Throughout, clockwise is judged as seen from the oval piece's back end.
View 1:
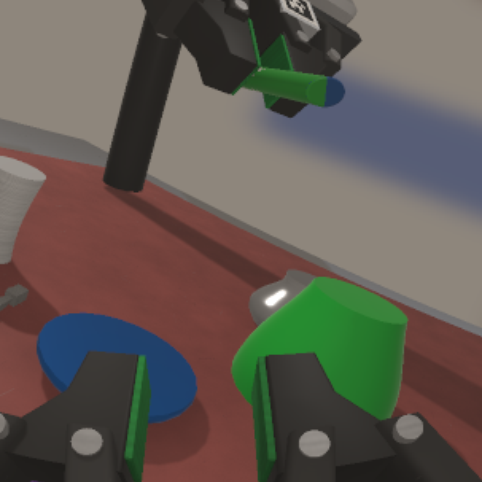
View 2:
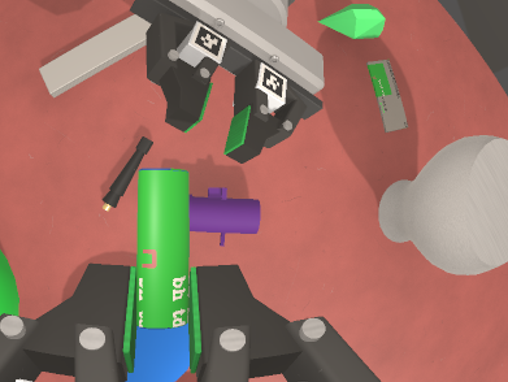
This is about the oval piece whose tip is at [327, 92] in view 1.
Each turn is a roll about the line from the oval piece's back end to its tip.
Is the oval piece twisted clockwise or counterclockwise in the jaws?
Clockwise
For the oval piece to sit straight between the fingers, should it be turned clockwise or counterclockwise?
Counterclockwise
